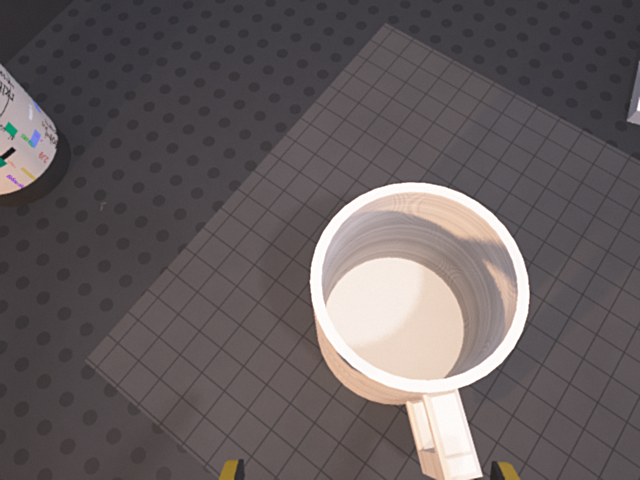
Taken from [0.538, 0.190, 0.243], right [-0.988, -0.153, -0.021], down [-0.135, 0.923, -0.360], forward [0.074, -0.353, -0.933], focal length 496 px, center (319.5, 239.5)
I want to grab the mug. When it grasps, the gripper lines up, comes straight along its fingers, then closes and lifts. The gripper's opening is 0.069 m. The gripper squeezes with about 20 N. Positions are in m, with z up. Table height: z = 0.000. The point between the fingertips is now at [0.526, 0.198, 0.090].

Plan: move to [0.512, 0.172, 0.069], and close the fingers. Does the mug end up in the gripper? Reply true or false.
false
